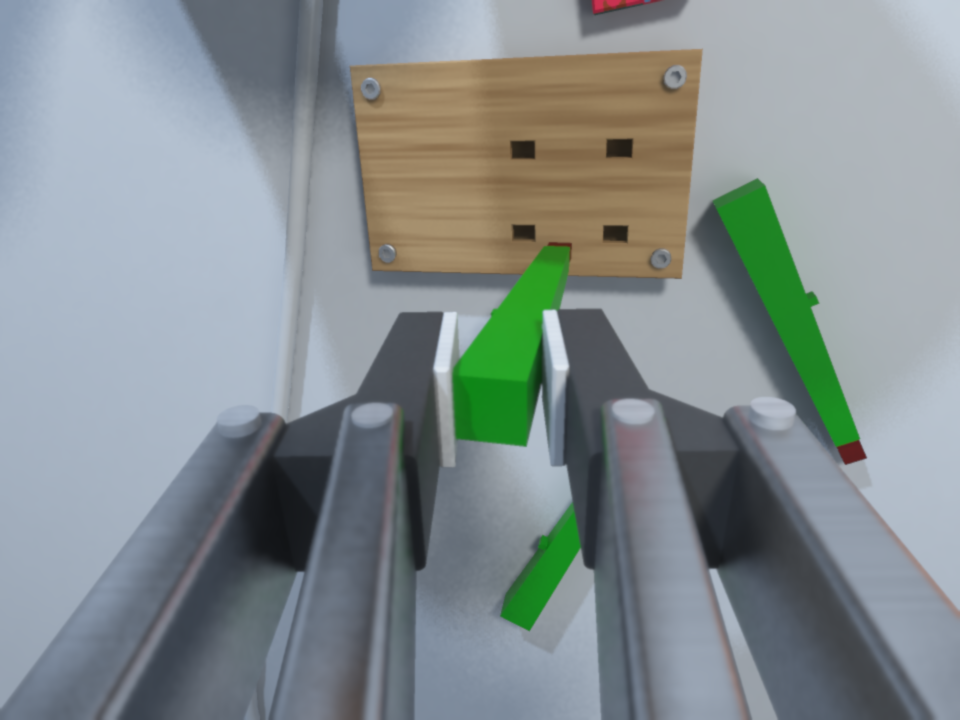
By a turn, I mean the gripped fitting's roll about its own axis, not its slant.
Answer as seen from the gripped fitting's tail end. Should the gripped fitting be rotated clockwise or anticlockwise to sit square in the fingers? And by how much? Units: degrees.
0°
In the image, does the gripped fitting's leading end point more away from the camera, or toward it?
Away
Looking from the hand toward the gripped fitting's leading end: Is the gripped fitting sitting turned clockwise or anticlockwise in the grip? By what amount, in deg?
0°
